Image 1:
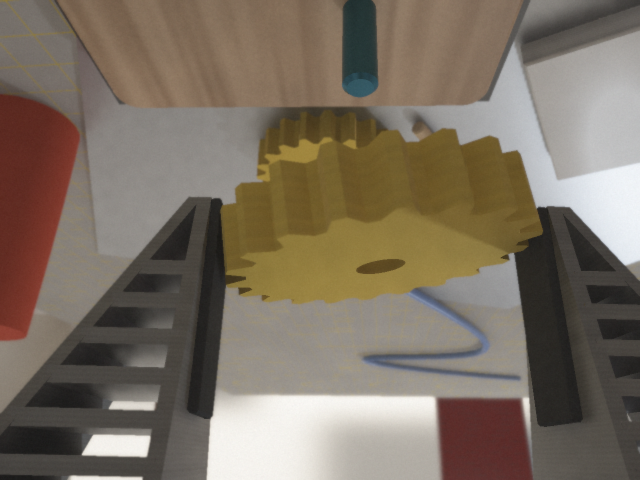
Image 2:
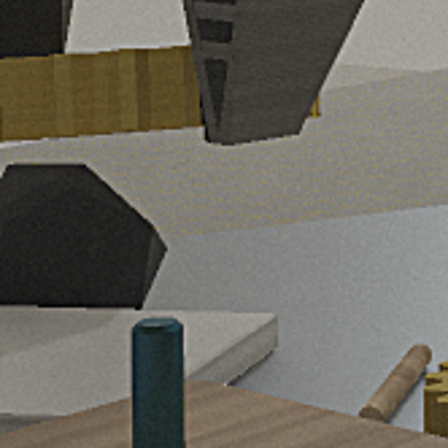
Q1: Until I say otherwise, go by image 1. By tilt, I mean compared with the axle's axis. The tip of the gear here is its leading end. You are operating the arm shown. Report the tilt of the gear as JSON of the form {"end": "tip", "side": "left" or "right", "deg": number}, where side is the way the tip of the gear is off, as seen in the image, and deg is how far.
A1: {"end": "tip", "side": "left", "deg": 8}
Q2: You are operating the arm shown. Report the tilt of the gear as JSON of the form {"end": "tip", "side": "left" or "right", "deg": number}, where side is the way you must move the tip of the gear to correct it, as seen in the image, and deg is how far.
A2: {"end": "tip", "side": "right", "deg": 8}
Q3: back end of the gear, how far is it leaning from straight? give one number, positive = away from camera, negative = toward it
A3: +5°
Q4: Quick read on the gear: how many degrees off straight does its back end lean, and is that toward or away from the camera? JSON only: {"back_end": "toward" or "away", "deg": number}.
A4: {"back_end": "away", "deg": 5}
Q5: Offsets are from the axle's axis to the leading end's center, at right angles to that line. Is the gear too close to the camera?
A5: Yes.
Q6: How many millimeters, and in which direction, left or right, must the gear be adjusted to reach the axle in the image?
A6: 1.4 mm, left
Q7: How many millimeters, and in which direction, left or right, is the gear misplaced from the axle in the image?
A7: 1.4 mm, right
